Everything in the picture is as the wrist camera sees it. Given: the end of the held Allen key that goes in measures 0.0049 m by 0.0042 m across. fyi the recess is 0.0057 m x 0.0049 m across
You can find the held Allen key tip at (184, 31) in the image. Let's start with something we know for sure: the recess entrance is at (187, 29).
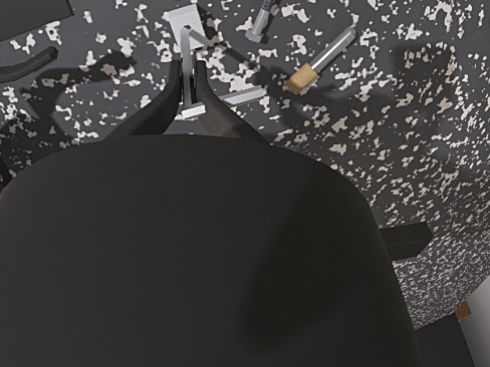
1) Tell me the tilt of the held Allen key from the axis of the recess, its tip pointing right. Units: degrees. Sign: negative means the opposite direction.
0
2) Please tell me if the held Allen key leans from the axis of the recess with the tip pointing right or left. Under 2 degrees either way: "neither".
neither
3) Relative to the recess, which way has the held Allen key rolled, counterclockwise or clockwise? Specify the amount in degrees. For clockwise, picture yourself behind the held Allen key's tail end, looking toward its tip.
Unclear from this view: somewhere between 9 degrees clockwise and 20 degrees counterclockwise. A closer look or another angle would help.
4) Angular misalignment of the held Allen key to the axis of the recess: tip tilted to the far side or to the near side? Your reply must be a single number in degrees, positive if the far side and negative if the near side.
0
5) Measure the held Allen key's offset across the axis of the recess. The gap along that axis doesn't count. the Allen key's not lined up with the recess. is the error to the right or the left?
to the left
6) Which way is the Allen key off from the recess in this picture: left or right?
left
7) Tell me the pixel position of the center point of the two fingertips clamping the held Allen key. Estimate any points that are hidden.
(188, 71)
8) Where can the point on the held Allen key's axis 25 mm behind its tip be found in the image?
(185, 50)
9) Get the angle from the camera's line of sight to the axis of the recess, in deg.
22
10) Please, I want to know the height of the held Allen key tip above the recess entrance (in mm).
4.8
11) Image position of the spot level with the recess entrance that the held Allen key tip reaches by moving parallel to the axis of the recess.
(183, 27)
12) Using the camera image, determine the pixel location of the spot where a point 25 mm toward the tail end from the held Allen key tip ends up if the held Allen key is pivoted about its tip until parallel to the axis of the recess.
(185, 50)
